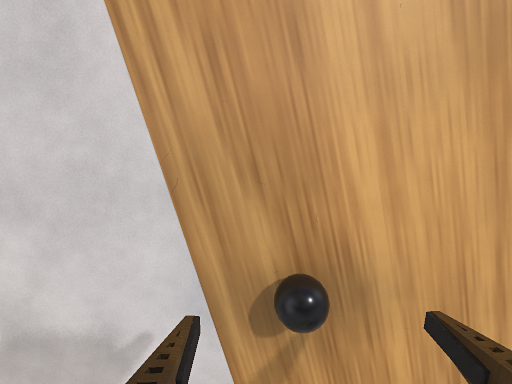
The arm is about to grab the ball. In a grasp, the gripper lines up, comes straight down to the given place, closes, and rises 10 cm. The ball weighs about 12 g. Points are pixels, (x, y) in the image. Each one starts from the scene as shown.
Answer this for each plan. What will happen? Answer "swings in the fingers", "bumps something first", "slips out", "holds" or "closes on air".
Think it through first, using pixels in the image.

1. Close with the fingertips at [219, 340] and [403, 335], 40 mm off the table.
Way in: clear.
Between the pads: nothing. They close 7 mm short of it.
Answer: closes on air

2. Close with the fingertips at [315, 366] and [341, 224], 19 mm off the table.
Way in: clear.
The fingers overlap it by 11 mm from their tips.
They meet a corner or a slope.
That's too steep for friction to hold.
Answer: slips out

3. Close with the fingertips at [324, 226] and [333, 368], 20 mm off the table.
Way in: clear.
The fingers overlap it by 8 mm from their tips.
They meet a corner or a slope.
That's too steep for friction to hold.
Answer: slips out
